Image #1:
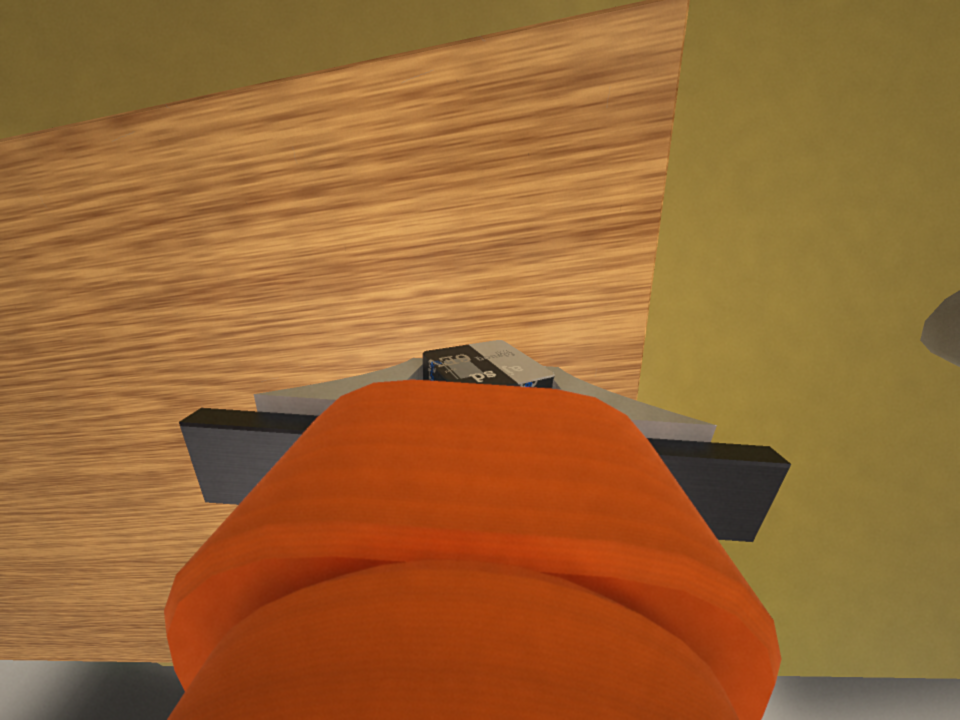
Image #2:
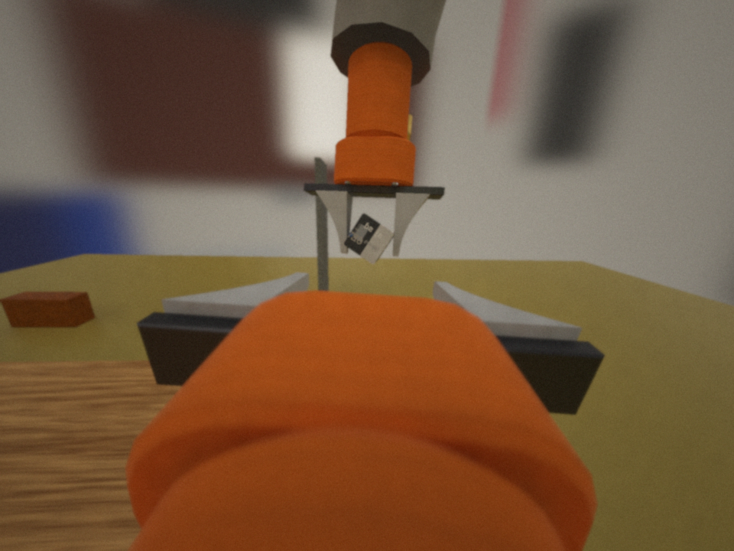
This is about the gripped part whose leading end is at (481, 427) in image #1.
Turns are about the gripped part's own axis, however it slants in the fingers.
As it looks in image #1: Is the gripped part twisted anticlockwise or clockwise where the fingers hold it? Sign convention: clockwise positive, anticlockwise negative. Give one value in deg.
-31
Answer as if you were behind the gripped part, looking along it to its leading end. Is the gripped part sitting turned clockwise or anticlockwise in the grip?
anticlockwise
